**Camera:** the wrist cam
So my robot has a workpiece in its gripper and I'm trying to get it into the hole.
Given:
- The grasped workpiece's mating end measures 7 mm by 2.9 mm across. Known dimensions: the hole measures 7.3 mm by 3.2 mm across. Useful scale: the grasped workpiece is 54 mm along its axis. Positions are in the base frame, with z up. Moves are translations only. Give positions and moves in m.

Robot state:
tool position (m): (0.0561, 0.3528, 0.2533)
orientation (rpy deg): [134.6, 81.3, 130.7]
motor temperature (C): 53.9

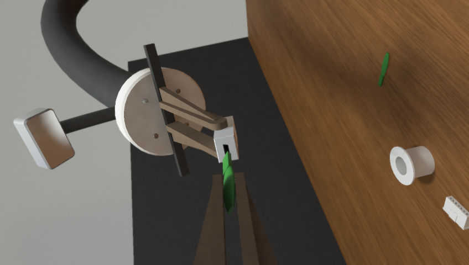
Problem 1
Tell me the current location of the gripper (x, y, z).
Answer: (0.0561, 0.3528, 0.2533)
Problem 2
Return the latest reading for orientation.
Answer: [134.6, 81.3, 130.7]
